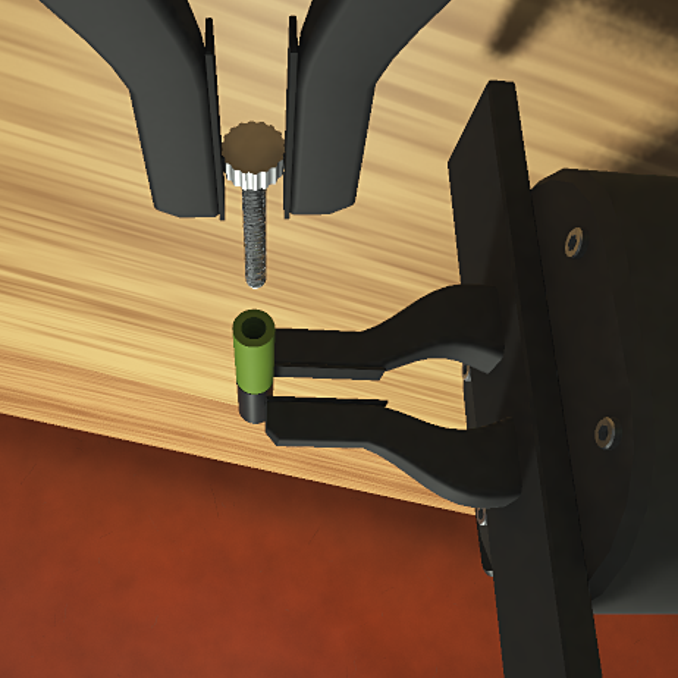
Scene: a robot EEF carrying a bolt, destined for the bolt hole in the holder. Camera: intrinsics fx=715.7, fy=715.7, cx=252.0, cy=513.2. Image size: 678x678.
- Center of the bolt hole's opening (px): (253, 328)
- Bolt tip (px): (255, 279)
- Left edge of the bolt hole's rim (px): (241, 328)
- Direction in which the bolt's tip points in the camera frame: [0.02, 0.28, 0.96]
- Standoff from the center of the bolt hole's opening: 10.1 mm
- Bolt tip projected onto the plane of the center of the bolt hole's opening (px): (256, 318)
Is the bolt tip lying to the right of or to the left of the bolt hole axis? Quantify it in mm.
Right, 0.5 mm
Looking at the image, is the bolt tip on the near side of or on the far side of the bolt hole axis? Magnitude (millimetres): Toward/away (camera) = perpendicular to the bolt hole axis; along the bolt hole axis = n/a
Far side, 1.7 mm
